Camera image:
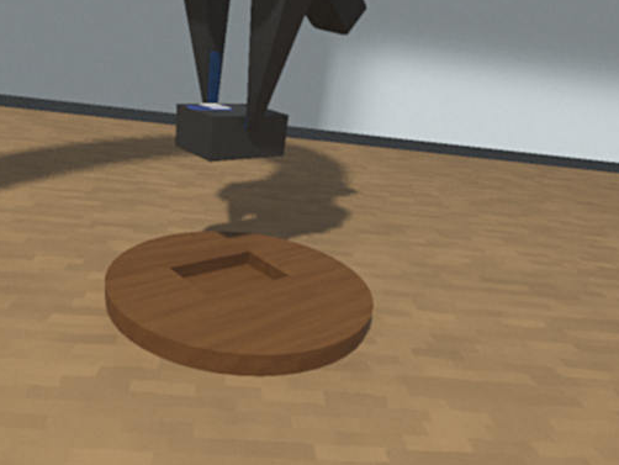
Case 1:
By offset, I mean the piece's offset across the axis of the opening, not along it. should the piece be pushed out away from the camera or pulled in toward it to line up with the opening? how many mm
pulled in toward the camera, 43.2 mm
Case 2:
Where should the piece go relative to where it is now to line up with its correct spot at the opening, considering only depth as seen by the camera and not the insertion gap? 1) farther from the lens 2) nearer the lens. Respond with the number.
2
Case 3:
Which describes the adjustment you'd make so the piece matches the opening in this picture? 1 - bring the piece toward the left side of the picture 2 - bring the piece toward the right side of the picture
2
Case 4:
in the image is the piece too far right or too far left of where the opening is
too far left
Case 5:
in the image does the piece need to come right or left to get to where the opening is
right
